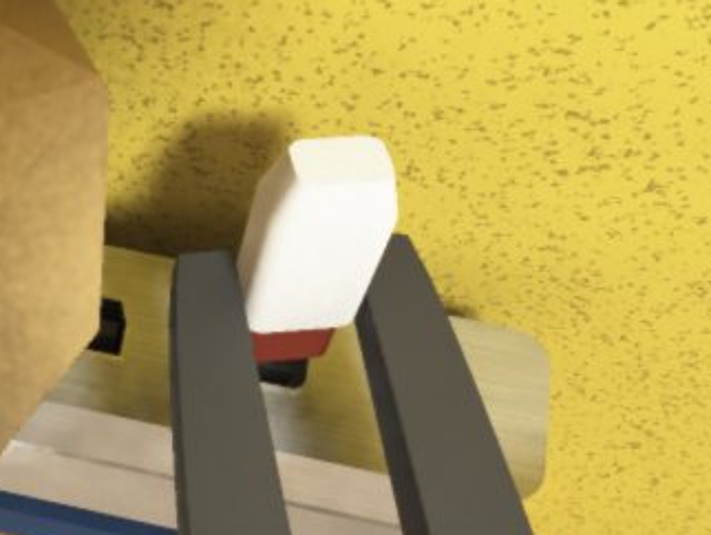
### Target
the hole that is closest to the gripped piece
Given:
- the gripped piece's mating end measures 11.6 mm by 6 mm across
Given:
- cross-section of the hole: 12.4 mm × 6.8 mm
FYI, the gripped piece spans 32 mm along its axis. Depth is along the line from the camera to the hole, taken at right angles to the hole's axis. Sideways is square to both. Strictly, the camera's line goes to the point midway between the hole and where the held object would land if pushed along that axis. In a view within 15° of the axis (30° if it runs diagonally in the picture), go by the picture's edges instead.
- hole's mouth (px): (261, 358)
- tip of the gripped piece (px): (277, 340)
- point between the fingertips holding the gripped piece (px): (287, 251)
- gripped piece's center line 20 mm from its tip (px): (314, 237)
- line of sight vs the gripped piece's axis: 36.5°
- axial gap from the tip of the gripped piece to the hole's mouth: 11 mm
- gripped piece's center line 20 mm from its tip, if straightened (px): (315, 266)
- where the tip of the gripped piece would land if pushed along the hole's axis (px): (261, 372)
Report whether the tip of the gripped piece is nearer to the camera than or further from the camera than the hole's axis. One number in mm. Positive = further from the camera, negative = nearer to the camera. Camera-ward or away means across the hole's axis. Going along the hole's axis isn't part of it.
-2
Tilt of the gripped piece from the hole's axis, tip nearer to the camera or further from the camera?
nearer
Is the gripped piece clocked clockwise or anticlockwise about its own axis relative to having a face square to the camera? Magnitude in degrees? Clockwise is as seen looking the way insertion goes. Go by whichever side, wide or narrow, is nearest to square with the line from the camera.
28.7° anticlockwise
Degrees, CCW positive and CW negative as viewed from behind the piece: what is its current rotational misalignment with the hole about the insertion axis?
18.7°
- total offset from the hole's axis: 2 mm
